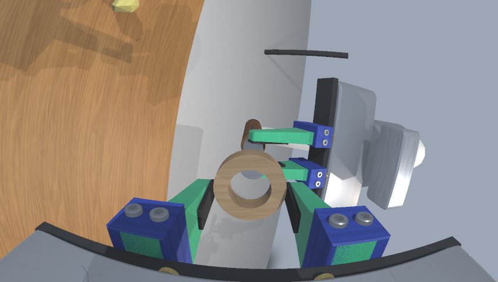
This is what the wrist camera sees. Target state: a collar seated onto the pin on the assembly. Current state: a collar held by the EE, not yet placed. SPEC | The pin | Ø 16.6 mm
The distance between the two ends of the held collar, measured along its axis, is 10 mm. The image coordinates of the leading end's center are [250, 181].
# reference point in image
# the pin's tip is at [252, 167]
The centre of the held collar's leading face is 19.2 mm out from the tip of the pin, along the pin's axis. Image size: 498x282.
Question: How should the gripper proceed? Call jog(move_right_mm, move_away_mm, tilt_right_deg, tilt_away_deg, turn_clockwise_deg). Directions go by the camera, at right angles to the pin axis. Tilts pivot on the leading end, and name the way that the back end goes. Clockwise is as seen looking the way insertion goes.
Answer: jog(1.4, -1.3, 0, 0, 0)
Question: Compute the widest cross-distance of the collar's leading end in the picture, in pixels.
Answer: 68
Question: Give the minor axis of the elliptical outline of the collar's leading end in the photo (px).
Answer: 61
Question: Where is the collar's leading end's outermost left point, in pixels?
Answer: [216, 180]
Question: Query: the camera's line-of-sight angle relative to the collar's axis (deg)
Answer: 24
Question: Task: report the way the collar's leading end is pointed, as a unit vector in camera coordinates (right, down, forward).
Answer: [0.03, -0.22, 0.97]
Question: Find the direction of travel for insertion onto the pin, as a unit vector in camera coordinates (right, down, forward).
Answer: [0.02, -0.23, 0.97]
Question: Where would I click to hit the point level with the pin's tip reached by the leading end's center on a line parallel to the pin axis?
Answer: [250, 169]
